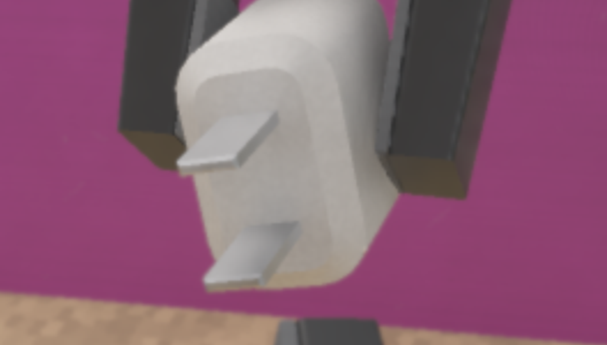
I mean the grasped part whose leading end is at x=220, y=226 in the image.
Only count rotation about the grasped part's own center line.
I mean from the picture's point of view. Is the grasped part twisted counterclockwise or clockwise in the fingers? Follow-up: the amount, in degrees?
Counterclockwise, 13°

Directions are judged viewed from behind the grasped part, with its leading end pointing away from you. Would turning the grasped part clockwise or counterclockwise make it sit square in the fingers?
Counterclockwise
